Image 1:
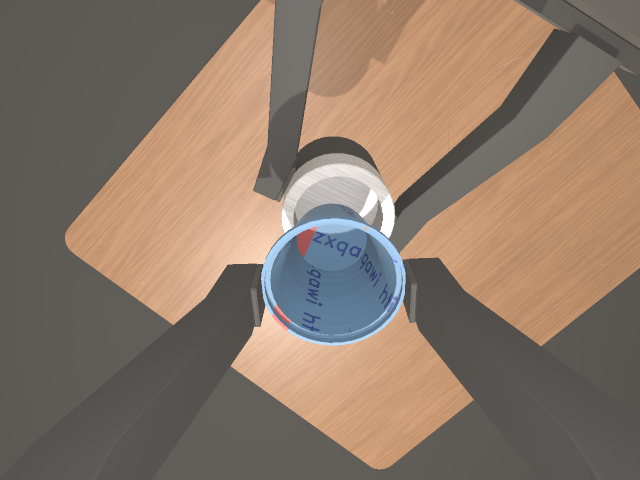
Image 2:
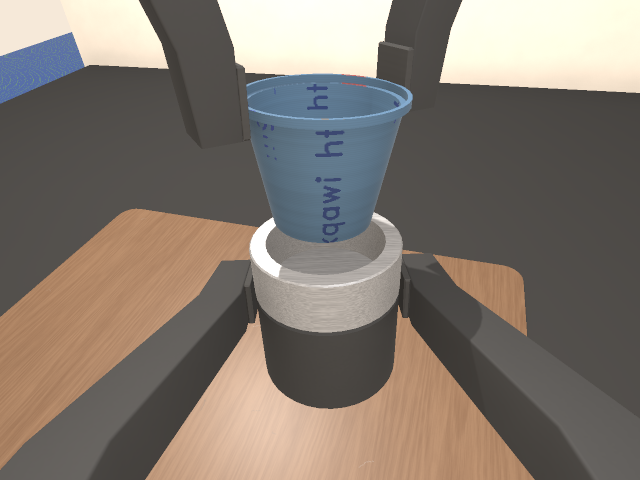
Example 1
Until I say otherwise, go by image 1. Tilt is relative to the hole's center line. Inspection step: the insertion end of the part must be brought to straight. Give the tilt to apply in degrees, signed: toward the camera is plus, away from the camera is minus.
2°
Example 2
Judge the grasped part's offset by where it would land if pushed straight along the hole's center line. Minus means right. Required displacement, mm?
-3.2 mm
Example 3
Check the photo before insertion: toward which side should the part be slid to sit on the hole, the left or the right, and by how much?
The right, 3.2 mm
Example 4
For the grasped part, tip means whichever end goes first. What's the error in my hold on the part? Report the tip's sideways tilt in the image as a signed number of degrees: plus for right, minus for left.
2°
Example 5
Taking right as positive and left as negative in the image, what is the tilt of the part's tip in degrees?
2°
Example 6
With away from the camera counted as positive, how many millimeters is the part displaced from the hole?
5.8 mm
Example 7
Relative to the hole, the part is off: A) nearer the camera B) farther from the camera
B
